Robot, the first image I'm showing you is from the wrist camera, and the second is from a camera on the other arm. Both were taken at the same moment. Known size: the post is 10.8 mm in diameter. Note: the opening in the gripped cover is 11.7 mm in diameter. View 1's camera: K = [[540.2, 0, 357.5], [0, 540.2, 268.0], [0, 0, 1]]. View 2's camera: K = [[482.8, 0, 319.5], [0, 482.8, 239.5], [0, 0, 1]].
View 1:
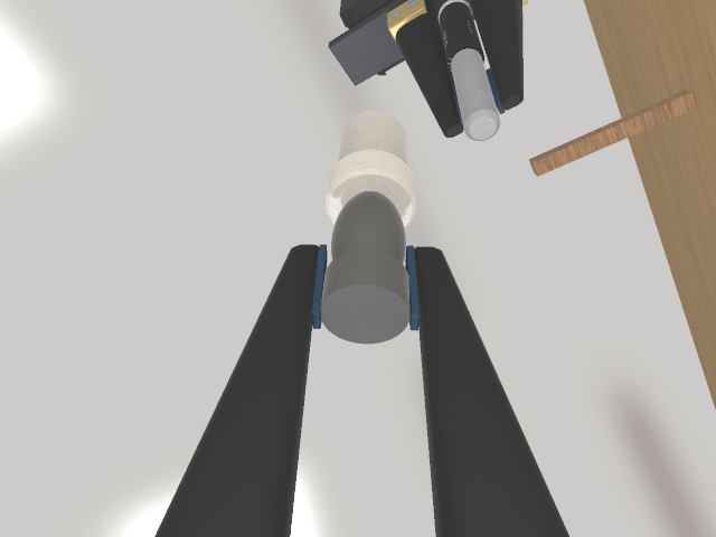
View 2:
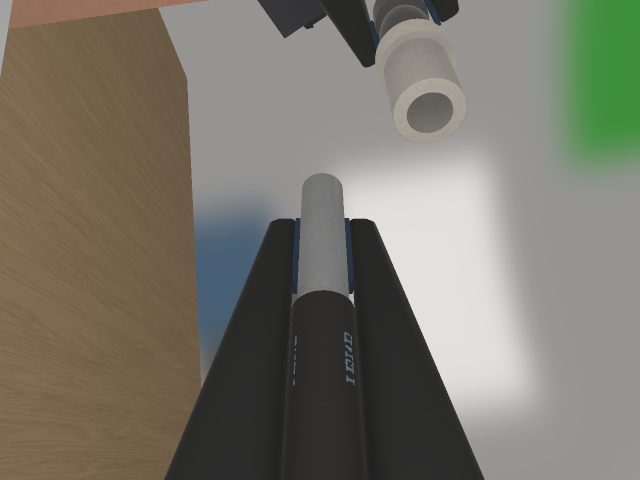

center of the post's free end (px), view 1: (482, 128)
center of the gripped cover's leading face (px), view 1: (373, 139)
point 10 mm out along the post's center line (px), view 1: (487, 147)
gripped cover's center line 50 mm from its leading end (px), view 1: (367, 256)
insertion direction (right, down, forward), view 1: [0.02, -0.73, 0.68]
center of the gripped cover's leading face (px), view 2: (429, 113)
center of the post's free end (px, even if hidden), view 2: (322, 186)
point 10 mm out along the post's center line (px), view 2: (322, 166)
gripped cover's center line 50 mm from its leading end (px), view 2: (404, 32)
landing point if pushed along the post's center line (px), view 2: (434, 127)
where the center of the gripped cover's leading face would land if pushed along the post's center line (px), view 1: (373, 125)
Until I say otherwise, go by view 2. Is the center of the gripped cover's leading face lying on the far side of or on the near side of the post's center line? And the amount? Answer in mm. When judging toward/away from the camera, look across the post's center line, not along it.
near side, 11.8 mm
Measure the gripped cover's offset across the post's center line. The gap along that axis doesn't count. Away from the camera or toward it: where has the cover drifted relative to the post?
Toward it
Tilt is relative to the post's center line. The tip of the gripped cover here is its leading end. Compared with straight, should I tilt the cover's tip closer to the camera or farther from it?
Closer to the camera.
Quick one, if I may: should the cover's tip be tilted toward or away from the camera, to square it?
Toward
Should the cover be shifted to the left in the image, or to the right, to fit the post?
It should be shifted to the left.
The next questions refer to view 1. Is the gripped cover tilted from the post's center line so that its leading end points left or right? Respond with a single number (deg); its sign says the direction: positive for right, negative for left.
+1
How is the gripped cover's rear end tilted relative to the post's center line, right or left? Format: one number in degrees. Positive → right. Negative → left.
-1
